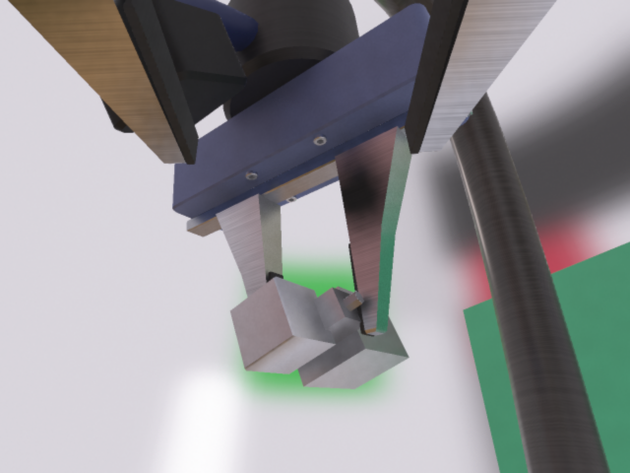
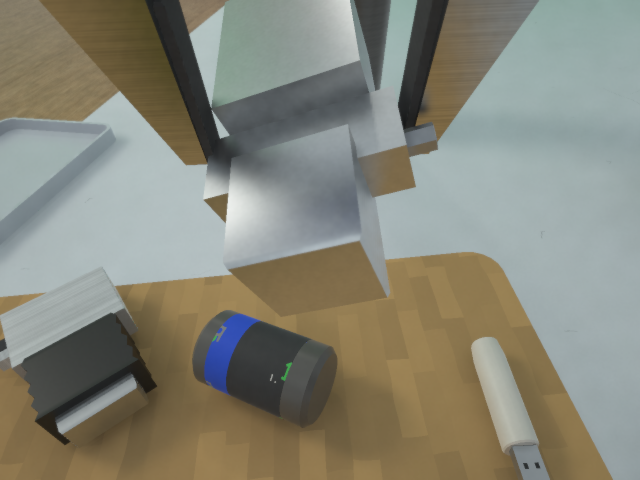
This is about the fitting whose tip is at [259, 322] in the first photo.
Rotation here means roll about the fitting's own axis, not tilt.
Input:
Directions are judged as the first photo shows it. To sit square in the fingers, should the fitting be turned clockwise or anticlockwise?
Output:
clockwise
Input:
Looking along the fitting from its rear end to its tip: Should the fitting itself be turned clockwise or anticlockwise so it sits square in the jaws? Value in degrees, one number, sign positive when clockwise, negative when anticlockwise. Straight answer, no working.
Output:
-18
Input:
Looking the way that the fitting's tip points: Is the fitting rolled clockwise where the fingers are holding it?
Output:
yes
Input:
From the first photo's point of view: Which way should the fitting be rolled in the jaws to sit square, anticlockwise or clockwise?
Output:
clockwise
